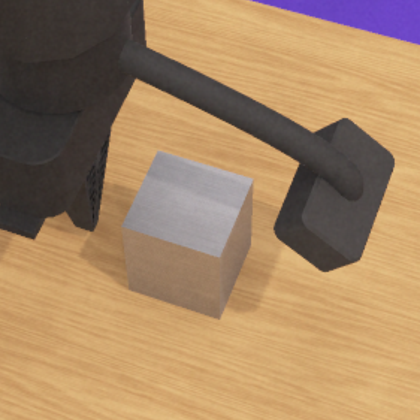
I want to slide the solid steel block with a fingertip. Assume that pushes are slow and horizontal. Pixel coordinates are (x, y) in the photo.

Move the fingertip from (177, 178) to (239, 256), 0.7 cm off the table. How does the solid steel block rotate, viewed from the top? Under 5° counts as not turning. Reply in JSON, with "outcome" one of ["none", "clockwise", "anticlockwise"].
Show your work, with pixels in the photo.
In the photo, it goes mostly down.
The center of mass is at (189, 236). Projected to the push's height, it's at (190, 260).
The push's line passes right of the center of mass.
Pushing down, right of the center of mass, turns it clockwise.
Answer: {"outcome": "clockwise"}
